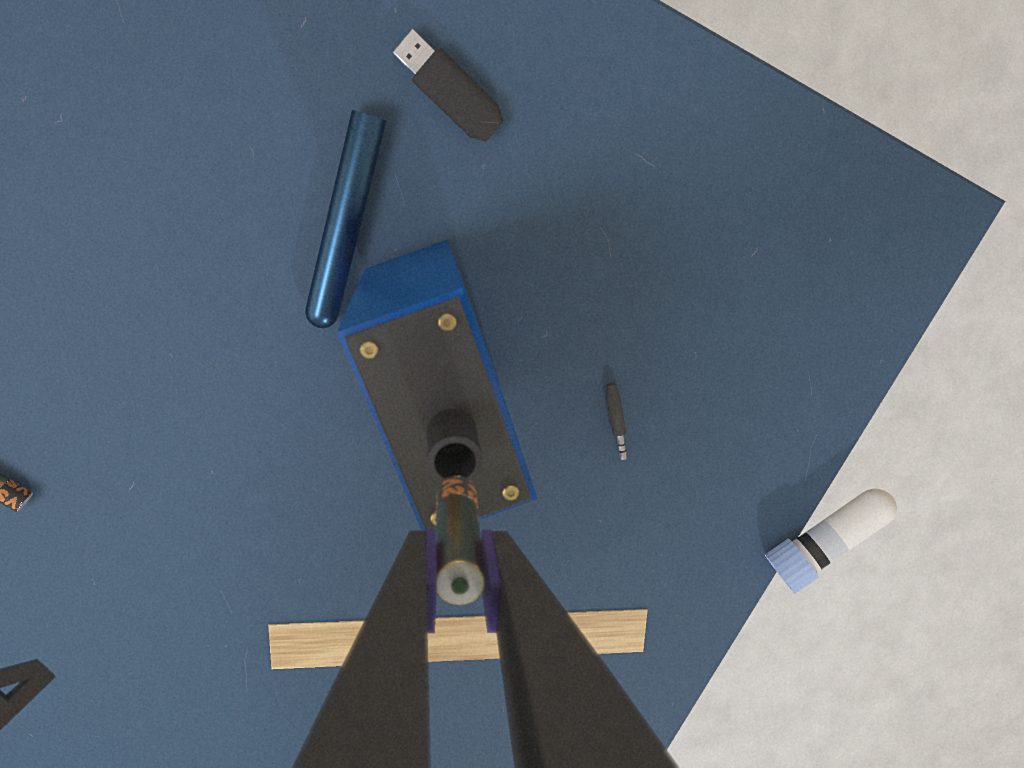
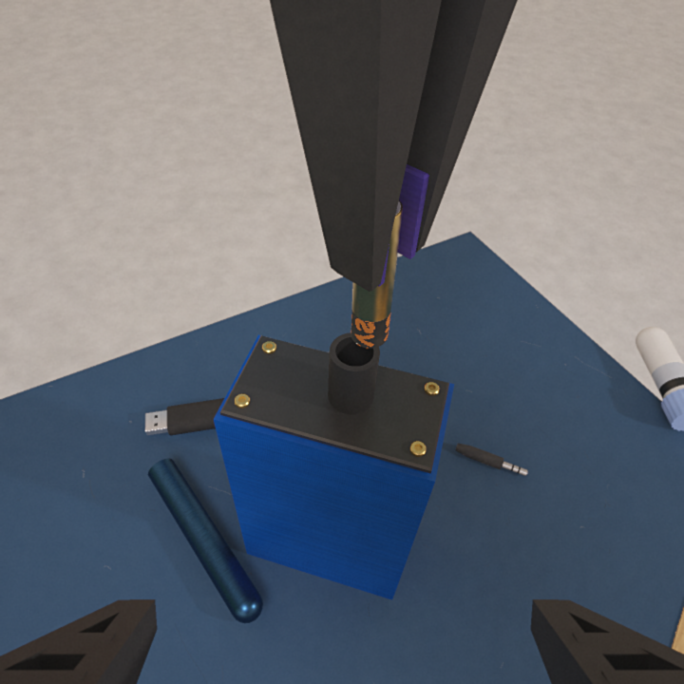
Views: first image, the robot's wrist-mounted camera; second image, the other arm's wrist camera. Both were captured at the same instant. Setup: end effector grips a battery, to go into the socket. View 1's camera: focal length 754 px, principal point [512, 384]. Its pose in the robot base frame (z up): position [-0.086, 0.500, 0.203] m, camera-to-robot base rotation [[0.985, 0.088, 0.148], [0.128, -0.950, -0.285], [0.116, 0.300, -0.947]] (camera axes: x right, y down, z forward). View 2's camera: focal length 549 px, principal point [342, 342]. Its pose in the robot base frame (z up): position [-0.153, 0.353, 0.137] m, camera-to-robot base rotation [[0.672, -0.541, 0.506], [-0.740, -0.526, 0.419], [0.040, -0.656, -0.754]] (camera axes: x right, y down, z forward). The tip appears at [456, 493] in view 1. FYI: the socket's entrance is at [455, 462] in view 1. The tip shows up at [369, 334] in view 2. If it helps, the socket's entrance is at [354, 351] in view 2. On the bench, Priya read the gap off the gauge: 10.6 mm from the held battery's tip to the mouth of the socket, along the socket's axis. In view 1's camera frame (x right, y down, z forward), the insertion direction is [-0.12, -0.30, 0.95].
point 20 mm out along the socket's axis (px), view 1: [458, 494]
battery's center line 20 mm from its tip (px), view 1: [457, 529]
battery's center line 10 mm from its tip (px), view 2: [371, 310]
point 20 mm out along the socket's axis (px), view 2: [358, 304]
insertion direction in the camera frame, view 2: [-0.04, 0.66, 0.75]
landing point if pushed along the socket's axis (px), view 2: [366, 358]
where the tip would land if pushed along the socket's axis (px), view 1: [454, 477]
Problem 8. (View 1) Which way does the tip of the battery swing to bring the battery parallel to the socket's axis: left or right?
left
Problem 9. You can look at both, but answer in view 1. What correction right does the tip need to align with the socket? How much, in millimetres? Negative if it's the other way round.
+0.5
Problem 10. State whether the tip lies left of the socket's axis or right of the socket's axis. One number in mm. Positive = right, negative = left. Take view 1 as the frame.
-0.5
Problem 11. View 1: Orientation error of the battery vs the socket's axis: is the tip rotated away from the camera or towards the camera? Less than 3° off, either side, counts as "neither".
neither
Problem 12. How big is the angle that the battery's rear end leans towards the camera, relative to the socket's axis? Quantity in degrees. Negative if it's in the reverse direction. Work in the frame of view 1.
+1
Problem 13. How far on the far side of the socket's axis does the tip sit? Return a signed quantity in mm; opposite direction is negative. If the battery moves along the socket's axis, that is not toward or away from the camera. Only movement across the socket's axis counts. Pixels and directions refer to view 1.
+4.4
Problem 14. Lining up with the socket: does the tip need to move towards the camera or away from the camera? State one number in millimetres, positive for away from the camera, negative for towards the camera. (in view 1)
-4.4
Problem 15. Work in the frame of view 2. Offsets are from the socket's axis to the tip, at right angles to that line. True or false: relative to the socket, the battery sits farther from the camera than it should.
False
